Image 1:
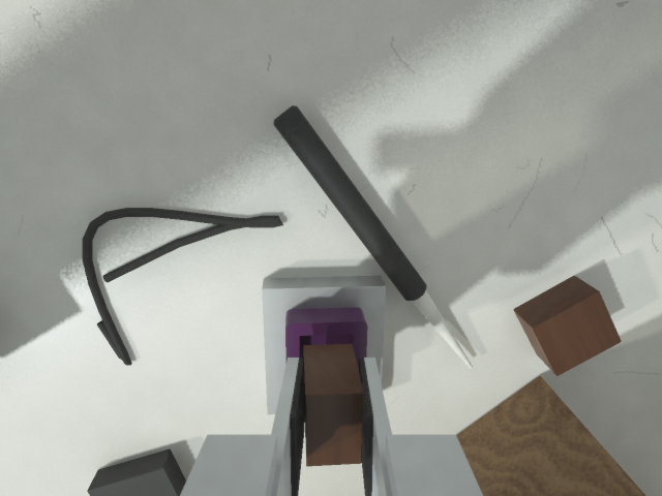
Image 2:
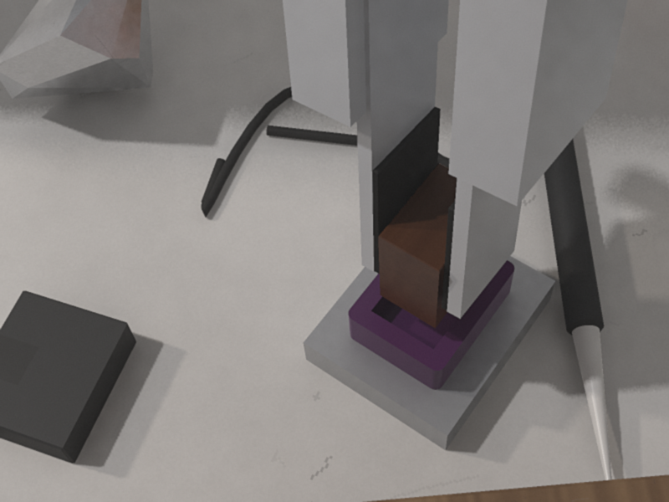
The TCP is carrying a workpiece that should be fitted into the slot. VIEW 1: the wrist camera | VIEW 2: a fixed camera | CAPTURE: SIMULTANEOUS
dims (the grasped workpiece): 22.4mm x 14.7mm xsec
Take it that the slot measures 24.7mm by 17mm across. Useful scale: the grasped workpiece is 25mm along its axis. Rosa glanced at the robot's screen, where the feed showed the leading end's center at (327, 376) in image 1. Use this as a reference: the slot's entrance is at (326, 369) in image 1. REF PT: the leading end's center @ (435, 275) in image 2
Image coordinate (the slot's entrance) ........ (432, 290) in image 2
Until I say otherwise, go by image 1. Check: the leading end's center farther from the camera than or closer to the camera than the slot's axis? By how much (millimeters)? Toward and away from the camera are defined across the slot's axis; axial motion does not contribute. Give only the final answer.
0.9 mm closer

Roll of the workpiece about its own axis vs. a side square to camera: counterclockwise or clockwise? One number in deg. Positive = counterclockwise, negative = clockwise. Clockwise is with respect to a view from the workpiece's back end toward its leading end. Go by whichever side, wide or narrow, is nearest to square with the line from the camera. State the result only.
-6.1

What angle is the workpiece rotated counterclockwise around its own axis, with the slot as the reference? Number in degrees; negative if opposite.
0.0

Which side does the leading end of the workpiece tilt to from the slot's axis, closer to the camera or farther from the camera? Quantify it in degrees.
0.1° closer
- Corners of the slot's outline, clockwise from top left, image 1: (299, 335), (353, 334), (352, 401), (300, 403)
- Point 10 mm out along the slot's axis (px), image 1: (328, 387)
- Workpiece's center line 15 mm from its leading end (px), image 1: (331, 406)
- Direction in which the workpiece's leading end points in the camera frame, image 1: [-0.08, -0.31, 0.95]
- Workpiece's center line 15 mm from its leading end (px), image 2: (437, 240)
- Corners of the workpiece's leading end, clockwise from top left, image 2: (435, 226), (489, 256), (435, 328), (380, 295)
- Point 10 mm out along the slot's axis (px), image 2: (433, 268)
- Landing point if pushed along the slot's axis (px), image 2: (434, 287)
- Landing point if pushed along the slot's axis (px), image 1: (326, 366)
